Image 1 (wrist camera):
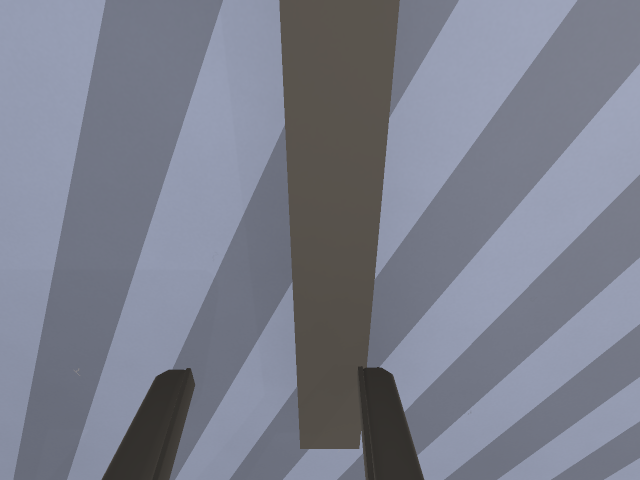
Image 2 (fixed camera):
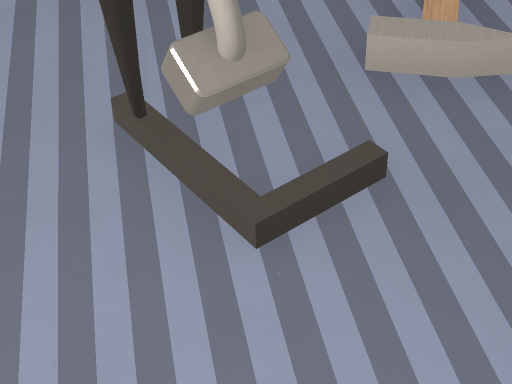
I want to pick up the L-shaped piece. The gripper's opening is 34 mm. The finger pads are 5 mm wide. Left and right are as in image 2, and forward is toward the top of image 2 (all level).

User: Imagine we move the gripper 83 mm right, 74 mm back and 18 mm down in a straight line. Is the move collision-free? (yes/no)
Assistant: no
